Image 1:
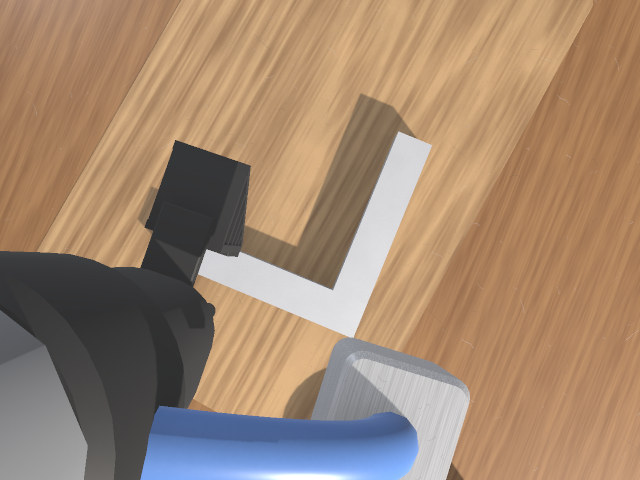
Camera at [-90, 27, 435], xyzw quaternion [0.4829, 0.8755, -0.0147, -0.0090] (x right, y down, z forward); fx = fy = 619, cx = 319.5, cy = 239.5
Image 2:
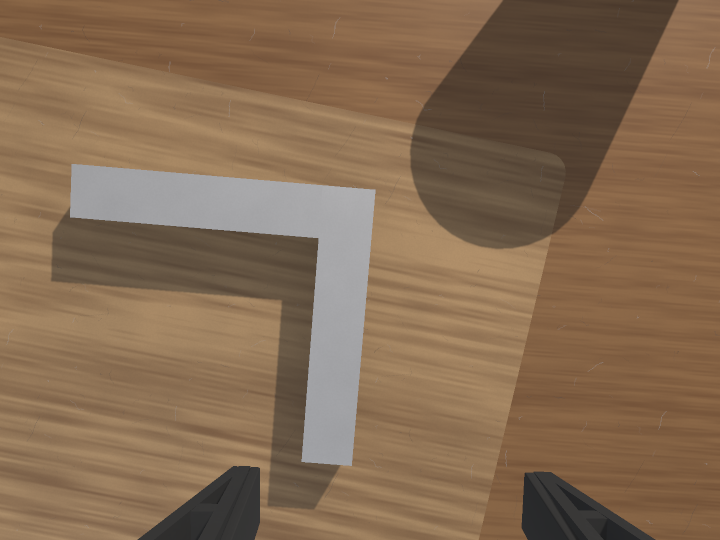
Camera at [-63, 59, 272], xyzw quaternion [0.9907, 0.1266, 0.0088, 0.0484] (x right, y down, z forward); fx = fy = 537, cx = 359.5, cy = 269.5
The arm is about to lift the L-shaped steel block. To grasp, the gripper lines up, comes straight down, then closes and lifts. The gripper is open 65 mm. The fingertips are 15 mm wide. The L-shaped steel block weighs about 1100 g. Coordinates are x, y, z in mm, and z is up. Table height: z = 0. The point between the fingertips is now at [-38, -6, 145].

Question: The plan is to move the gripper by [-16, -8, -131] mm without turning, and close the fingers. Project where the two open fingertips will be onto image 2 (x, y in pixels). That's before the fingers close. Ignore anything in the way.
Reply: [273, 364] and [405, 366]

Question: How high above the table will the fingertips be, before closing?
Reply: 14 mm

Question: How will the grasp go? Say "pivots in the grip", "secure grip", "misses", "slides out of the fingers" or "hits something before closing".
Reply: pivots in the grip
